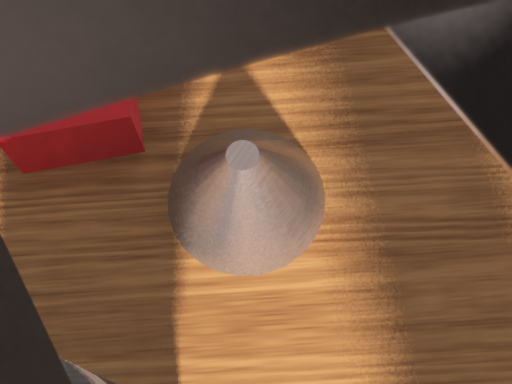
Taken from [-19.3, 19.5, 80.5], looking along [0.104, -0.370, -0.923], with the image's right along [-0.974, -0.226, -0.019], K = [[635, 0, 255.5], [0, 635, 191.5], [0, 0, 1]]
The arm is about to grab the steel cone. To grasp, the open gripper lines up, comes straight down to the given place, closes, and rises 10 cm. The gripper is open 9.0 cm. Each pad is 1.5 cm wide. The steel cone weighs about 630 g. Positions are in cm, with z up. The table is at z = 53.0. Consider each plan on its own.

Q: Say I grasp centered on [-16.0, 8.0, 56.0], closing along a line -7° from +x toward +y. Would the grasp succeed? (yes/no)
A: no

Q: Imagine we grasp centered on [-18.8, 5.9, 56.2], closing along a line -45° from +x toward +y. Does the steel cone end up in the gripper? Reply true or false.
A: false
